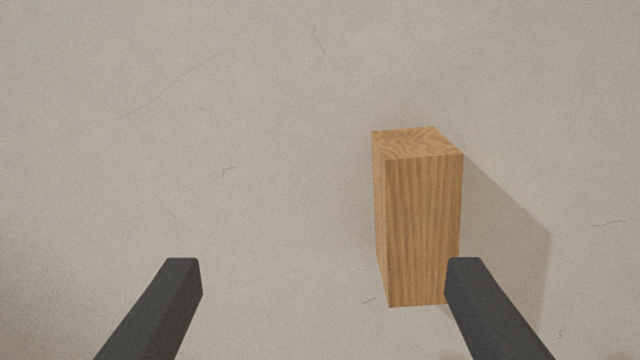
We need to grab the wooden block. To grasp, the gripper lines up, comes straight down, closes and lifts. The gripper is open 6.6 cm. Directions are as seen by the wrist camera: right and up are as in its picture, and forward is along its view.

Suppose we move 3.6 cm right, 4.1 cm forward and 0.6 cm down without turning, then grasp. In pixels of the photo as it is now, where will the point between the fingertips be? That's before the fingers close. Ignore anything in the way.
[417, 264]

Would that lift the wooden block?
Yes.

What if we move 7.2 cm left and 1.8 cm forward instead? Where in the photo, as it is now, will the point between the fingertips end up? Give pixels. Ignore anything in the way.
[94, 262]

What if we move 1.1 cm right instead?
[361, 276]

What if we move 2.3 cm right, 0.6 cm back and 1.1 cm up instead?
[412, 239]
